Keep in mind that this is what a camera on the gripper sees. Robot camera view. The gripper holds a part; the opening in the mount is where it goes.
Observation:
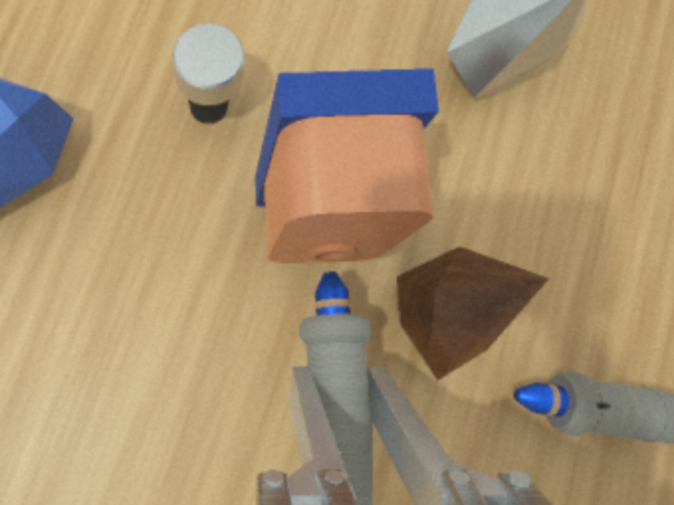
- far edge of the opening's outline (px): [333, 259]
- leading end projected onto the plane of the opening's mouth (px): [328, 255]
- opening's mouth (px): [332, 255]
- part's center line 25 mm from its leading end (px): [335, 339]
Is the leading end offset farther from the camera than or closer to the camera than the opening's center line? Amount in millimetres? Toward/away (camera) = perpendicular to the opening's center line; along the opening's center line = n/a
Can't tell exactly from this view: probably between 9.0 mm closer and 6.0 mm farther. I'd look again from closer, or from another side.
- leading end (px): [330, 272]
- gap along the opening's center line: 6.7 mm
